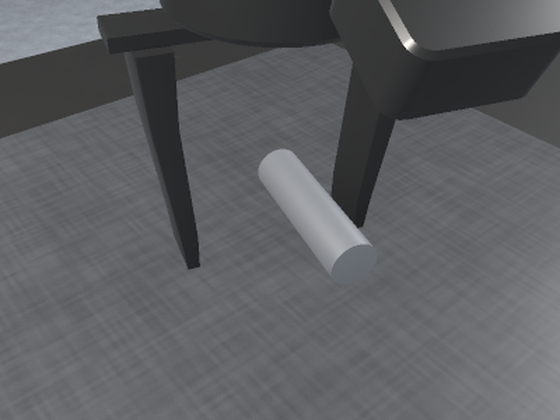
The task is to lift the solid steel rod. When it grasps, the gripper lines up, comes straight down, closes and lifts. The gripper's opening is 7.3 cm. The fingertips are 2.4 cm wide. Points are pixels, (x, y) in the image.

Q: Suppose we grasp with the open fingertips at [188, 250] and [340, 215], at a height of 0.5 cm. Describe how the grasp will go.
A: It's held firmly, and lifts cleanly.
